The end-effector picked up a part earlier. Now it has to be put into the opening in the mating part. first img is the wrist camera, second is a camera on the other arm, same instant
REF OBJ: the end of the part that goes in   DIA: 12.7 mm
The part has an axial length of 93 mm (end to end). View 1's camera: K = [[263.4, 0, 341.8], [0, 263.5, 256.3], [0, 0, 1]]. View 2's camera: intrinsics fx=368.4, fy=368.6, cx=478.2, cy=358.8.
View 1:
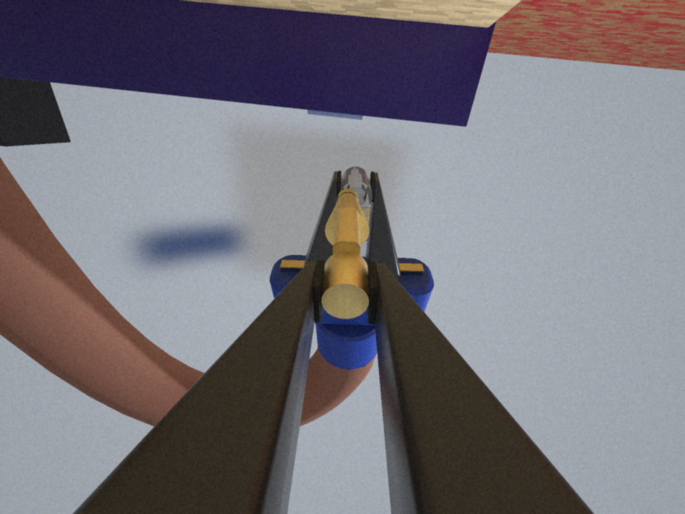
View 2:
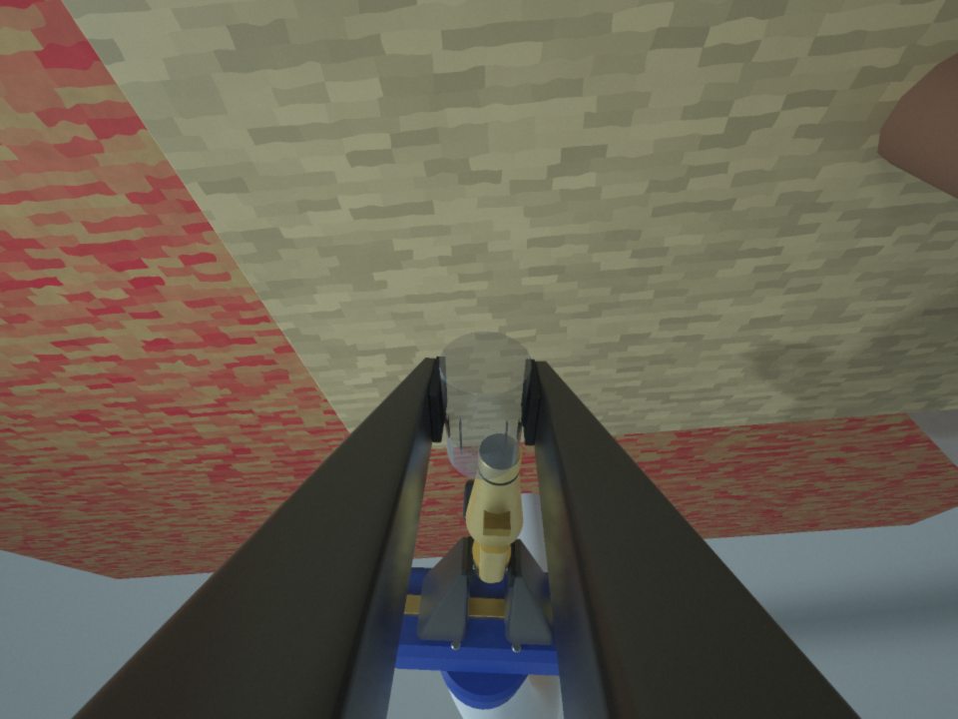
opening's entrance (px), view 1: [356, 197]
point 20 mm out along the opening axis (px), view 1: [356, 210]
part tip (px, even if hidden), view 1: [348, 198]
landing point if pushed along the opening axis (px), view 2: [500, 447]
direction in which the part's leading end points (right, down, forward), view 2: [0.01, -0.73, -0.68]
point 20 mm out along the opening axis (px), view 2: [481, 482]
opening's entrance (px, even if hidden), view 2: [482, 446]
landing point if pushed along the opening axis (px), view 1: [348, 197]
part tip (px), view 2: [500, 450]
